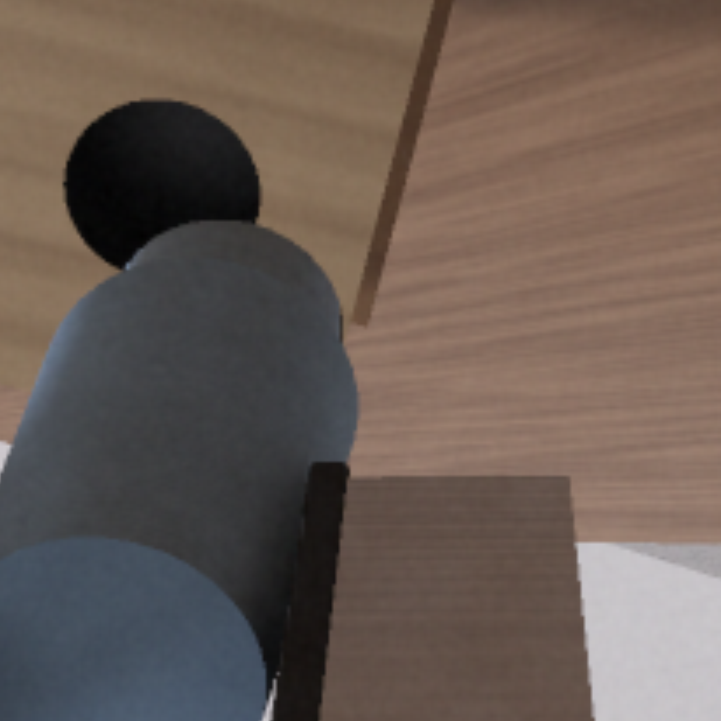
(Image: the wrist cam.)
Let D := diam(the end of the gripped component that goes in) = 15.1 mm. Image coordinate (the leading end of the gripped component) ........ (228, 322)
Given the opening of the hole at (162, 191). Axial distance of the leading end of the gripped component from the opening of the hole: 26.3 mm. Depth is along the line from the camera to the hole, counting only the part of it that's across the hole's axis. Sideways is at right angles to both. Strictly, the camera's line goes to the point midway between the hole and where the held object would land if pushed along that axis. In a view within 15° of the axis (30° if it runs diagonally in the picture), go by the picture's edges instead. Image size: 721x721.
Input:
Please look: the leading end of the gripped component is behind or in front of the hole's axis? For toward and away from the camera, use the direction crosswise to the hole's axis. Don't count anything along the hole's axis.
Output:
in front
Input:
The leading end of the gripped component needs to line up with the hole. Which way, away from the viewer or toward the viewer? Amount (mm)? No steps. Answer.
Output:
away, 4.6 mm
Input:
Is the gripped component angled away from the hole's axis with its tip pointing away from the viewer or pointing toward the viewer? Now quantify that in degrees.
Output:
toward, 1°
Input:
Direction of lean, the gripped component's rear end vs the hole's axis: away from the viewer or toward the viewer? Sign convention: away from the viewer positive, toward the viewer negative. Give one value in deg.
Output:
1
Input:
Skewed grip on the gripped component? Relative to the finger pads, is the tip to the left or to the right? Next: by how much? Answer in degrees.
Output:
right, 2°
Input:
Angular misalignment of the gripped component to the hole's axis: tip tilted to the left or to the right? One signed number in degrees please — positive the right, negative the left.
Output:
1
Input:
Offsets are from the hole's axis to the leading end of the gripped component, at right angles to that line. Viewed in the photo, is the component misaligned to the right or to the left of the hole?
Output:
Right
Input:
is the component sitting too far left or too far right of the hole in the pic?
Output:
too far right
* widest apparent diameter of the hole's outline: 198 px
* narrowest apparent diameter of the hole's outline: 179 px
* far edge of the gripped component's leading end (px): (192, 413)
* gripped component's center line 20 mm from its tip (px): (171, 483)
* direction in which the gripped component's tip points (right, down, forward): [0.02, -0.33, 0.94]
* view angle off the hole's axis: 24°
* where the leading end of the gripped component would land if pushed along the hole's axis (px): (274, 175)
